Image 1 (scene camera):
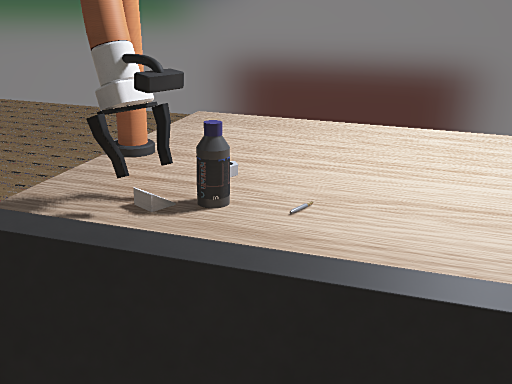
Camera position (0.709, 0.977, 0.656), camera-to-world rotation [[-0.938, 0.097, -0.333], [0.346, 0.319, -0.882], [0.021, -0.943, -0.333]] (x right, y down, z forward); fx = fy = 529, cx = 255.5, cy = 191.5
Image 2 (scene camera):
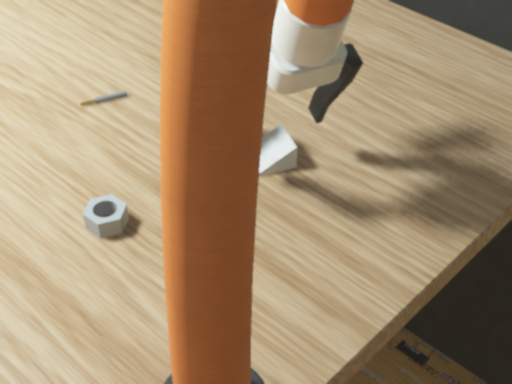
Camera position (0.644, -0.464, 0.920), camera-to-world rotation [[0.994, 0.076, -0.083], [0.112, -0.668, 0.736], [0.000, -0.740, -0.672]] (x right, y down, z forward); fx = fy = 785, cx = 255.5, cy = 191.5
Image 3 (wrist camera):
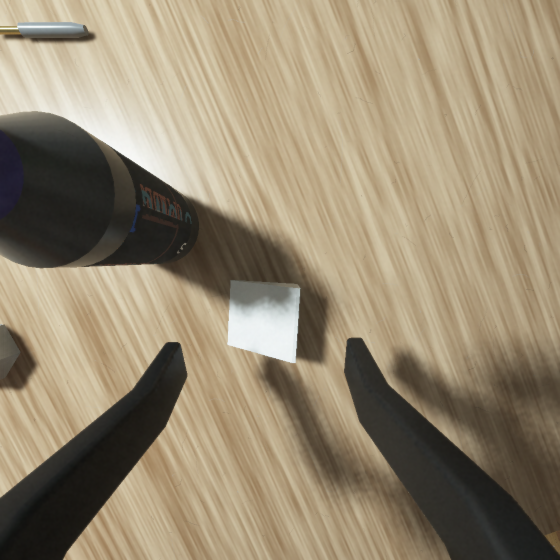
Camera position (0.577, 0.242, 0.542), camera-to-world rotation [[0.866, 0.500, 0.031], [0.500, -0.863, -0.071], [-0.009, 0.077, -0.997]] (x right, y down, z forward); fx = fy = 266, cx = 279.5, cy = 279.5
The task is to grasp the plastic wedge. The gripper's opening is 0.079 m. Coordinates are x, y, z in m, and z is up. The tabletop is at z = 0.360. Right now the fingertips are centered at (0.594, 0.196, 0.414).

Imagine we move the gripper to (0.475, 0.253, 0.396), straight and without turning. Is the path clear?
No

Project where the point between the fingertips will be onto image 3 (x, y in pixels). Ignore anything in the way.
(125, 143)
